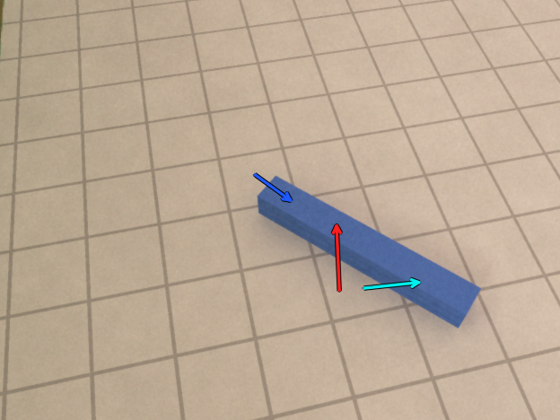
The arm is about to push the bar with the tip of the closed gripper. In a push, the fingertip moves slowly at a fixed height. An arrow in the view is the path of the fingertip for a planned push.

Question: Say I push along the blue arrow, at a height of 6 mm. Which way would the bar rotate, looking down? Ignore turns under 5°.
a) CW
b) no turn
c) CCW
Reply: b

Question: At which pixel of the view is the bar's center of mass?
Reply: (362, 248)

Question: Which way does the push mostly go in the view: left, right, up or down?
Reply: right
